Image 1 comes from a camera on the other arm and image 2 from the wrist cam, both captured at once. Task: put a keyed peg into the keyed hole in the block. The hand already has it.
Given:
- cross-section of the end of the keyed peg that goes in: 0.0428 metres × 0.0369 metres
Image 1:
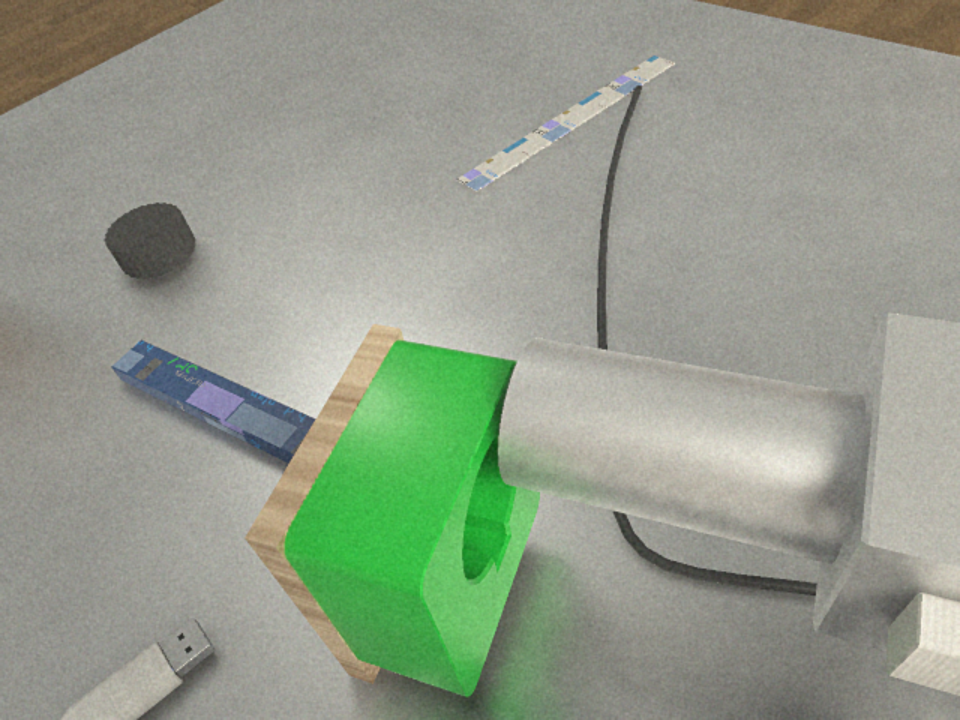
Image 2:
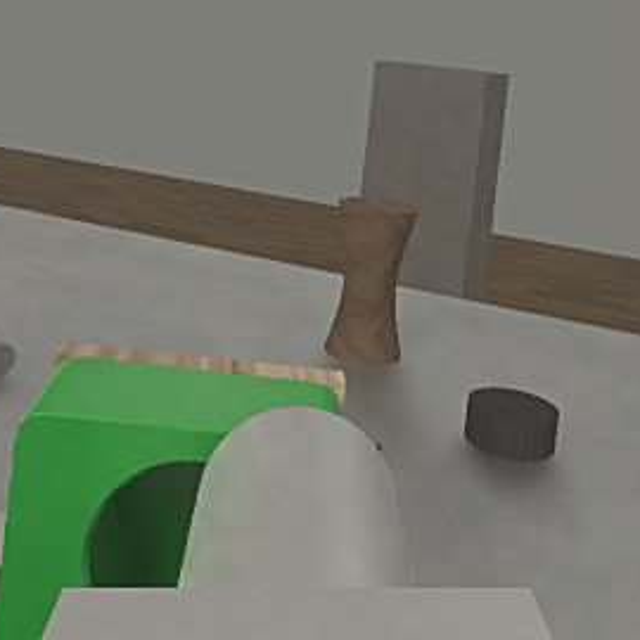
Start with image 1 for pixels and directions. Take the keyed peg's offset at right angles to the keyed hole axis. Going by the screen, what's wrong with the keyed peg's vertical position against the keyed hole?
It's high
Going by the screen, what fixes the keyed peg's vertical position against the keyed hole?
Bring it lower
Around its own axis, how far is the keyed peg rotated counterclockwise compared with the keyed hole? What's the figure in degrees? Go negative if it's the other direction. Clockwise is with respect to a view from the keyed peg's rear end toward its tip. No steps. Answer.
6
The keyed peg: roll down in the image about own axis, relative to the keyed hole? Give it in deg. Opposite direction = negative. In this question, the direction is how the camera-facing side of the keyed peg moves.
6
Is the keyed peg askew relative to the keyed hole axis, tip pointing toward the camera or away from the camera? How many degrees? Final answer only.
0 degrees
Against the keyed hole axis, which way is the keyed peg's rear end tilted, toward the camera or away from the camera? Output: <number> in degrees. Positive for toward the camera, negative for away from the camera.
0
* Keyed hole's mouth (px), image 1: (492, 505)
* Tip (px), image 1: (524, 411)
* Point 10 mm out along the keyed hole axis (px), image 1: (531, 515)
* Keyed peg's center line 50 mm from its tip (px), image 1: (734, 455)
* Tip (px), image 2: (296, 505)
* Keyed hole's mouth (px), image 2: (185, 563)
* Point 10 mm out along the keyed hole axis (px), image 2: (179, 593)
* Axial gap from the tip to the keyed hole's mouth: 3.6 mm
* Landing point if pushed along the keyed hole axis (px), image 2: (296, 496)
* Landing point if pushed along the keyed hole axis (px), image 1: (511, 408)
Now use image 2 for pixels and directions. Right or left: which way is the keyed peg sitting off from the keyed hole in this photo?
right
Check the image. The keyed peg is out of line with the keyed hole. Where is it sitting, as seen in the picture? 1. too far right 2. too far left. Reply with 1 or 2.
1
